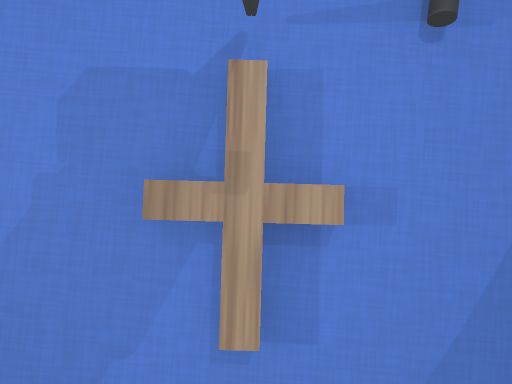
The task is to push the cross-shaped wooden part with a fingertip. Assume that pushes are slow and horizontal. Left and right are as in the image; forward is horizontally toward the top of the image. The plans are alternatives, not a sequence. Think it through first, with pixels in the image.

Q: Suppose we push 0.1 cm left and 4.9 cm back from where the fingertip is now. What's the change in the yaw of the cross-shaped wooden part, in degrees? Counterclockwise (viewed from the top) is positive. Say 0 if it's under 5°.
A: Center of mass: (244, 202)
Path: (251, 12) to (249, 92)
Looking along the push, its line passes 0.1 cm left of the center of mass.
That leaves almost no lever to turn it.
Answer: 0

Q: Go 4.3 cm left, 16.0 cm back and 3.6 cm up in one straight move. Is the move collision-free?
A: Path of the gripper's tip: (251, 12) to (156, 299)
Height above the table: 1.2 cm to 4.8 cm
Nothing is in the way.
Answer: Yes.

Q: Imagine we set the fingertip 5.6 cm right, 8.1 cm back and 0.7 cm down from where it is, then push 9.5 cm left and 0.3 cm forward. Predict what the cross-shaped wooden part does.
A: Center of mass: (244, 202)
Path: (343, 147) to (188, 143)
Looking along the push, its line passes 3.5 cm right of the center of mass.
Pushing on the right turns it counterclockwise.
Answer: It slides, and turns counterclockwise by about 35° (seen from above).
